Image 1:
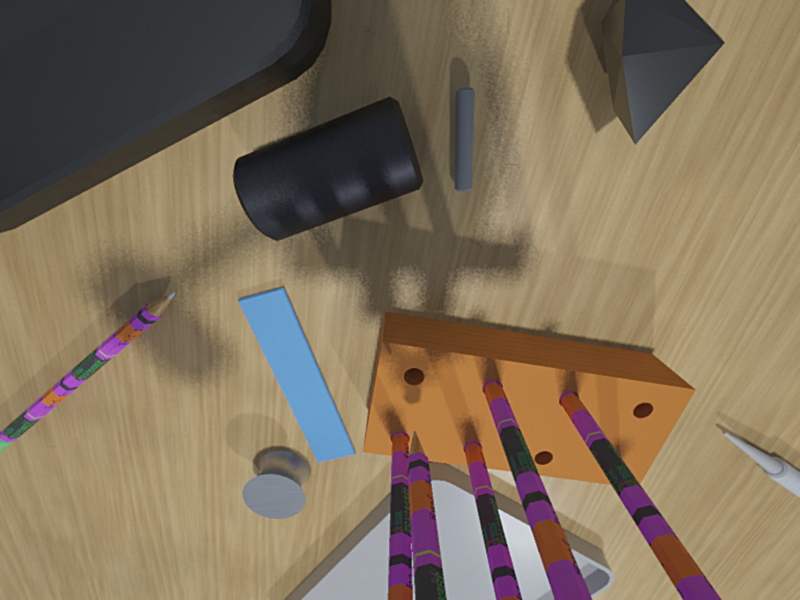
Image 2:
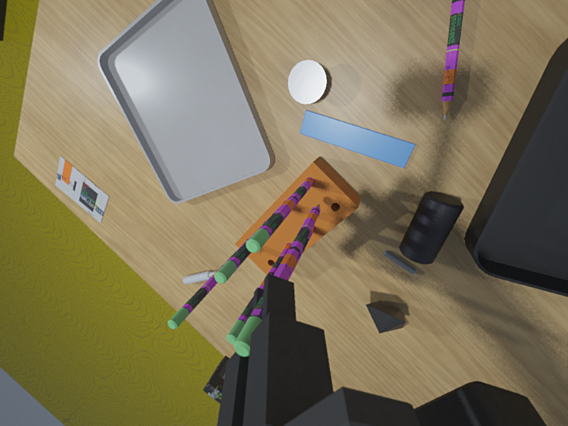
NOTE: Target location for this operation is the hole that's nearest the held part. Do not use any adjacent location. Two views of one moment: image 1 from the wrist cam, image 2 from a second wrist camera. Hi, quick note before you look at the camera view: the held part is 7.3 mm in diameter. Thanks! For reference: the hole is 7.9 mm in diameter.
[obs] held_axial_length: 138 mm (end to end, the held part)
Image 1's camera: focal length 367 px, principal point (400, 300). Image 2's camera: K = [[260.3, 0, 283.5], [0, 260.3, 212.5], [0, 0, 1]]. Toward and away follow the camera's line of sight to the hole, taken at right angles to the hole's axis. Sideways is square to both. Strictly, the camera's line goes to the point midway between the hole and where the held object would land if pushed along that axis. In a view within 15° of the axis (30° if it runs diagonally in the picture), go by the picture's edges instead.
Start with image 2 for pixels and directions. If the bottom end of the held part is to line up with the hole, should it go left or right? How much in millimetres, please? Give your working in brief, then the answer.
Leading end at (319, 204), hole at (335, 207)
Gap along the axis ≈ 14.8 mm
Pushed straight in, it lands at (323, 198)
Its miss has a component of 15.0 px left
Scale that way ≈ 1.18 px/mm
Offset = 15.0 / 1.18 = 12.7 mm
So: right, 12.7 mm
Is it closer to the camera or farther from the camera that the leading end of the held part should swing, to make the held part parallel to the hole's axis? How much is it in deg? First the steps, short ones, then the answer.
If it were straight, the held part would be seen about 23° from end-on
It's seen about 25° from end-on
Its rear end leans 25 - 23 = 2° farther from the camera, so its leading end points closer to the camera
So: farther, 2°
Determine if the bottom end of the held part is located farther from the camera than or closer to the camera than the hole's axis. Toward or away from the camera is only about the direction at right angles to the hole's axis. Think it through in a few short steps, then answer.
Image 2: leading end at (319, 204), hole at (335, 207)
Image 1: leading end at (414, 431), hole at (414, 376)
Let g be the gap along the axis, d the offset away from image 2's camera, and s the offset to the right in image 2
s ≈ -12.8 mm
In image 2 it looks 2.6 mm out along the axis: 0.38 g + 0.92 d + 0.07 s = 2.6
In image 1 it looks 19.1 mm out along the axis: 0.57 g - 0.09 d - 0.82 s = 19.1
Solving: g = 14.7 mm, d = -2.3 mm
So: closer
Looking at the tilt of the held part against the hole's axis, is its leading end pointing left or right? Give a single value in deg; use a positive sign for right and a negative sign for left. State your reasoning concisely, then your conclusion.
Leading end at (319, 204)
50 mm back along its center line: (304, 233)
If it were straight, that would be at (303, 230)
The difference has a component of 1.4 px right
At about 1.56 px/mm, that's 1.4 / 1.56 = 0.9 mm
Its rear end leans asin(0.9 / 50) = 1° that way, so its leading end points left
So: -1
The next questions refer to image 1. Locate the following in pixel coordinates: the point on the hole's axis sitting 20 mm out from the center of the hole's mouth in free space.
(416, 412)
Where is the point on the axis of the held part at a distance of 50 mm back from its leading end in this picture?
(429, 584)
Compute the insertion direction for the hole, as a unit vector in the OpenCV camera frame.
[0.00, -0.39, 0.92]
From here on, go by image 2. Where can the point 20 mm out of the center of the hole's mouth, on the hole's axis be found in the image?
(331, 216)
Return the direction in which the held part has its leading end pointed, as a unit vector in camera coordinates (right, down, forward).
[0.32, -0.41, 0.86]
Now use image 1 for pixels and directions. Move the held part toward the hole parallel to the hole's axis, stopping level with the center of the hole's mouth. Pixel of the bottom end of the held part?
(413, 404)
